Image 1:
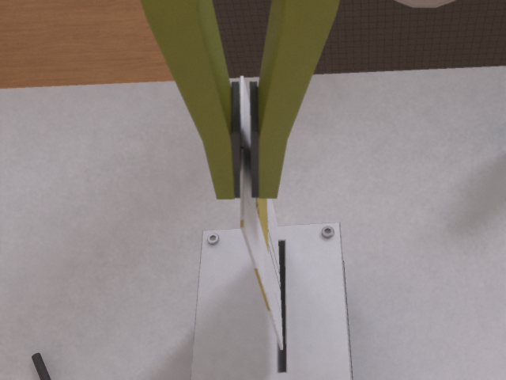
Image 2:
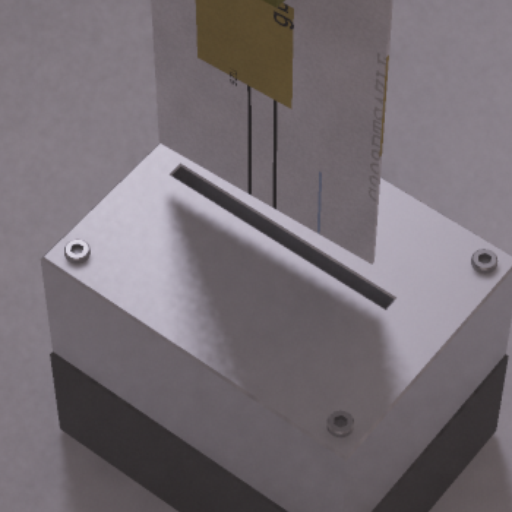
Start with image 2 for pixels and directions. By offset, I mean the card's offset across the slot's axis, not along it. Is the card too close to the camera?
No.
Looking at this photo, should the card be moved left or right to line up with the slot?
It should be moved right.
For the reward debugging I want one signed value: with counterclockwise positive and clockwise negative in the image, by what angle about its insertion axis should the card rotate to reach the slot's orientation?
-2°
